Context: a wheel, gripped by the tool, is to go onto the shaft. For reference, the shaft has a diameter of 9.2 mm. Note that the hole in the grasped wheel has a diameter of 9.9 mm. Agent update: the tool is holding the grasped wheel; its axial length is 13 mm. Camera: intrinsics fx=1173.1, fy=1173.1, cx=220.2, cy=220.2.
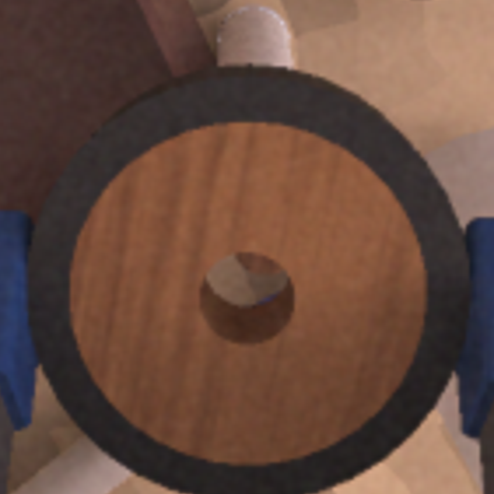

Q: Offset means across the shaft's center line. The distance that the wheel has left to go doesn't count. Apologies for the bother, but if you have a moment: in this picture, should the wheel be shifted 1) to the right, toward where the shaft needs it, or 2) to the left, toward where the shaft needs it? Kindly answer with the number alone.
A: 1

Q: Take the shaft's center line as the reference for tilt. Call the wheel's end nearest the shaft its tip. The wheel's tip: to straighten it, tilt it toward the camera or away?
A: Toward, by 10°.

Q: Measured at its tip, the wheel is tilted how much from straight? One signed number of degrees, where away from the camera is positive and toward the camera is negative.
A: +10°

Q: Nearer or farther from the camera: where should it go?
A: farther
